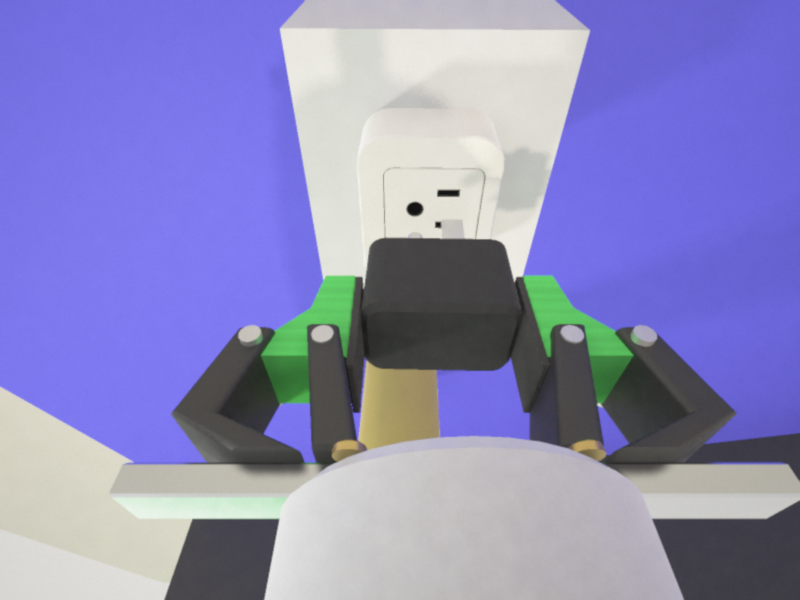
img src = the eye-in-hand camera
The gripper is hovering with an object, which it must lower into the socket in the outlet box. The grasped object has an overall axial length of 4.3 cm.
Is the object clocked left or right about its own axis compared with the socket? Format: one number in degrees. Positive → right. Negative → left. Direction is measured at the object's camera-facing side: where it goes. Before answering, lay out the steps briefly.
Across its leading end, its midline runs from (407, 237) to (459, 237)
Matched to the socket, that would run from (407, 237) to (459, 237)
So it's rolled about 0°
Final answer: 0
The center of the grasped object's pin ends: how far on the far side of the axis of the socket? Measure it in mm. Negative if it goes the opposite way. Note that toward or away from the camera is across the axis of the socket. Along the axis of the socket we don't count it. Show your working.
Leading end at (433, 237), socket at (432, 209)
Gap along the axis ≈ 16.0 mm
Pushed straight in, it lands at (432, 209)
Its miss has a component of 0.0 px towards the camera
Scale that way ≈ 2.5 px/mm
Offset = 0.0 / 2.5 = 0.0 mm
Final answer: 0.0
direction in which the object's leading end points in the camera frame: [0.03, -0.71, 0.71]
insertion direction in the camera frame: [0.02, -0.71, 0.71]
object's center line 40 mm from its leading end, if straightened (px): (438, 333)
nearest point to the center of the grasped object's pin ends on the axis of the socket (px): (433, 237)
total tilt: 0°
